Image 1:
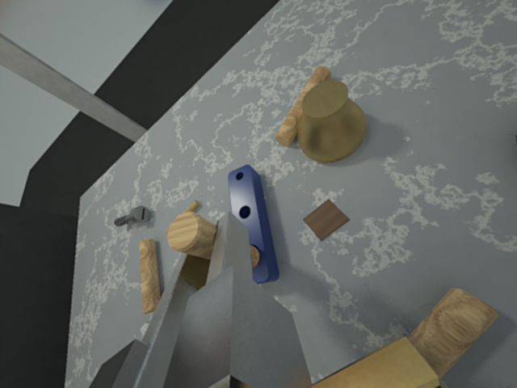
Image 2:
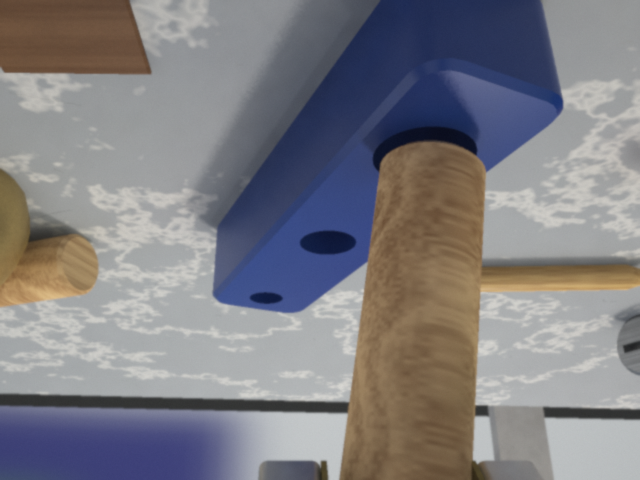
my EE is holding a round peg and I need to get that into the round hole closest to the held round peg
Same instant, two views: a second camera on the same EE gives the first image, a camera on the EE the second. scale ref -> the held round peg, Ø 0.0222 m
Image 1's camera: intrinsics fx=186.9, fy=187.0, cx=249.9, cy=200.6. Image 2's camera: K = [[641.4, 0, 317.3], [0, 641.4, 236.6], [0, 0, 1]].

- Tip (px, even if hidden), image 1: (249, 257)
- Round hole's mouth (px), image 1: (251, 255)
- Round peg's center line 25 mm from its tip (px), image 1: (239, 253)
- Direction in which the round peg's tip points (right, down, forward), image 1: [0.34, 0.40, 0.85]
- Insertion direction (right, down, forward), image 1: [0.47, 0.30, 0.83]
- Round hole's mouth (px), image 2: (424, 157)
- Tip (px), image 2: (432, 167)
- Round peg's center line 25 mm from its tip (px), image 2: (423, 274)
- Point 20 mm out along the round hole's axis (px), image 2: (432, 239)
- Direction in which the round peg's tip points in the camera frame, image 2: [0.15, -0.89, 0.43]
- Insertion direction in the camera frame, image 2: [-0.01, -0.90, 0.44]
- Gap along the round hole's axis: 3.5 mm
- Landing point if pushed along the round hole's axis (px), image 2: (431, 153)
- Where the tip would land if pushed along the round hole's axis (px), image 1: (250, 257)

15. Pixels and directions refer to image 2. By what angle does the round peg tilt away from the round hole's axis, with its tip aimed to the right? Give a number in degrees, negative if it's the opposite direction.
9

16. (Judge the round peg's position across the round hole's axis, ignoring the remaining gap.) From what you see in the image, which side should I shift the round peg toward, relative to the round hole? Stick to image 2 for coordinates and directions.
The left

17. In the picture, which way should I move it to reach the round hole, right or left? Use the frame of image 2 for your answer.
left

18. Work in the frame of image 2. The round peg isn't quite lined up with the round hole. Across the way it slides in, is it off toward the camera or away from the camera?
toward

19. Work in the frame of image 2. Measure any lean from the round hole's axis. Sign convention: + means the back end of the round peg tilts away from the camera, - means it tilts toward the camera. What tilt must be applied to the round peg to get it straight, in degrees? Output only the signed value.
+2

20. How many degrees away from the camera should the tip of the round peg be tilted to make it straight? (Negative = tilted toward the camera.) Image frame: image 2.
-2°
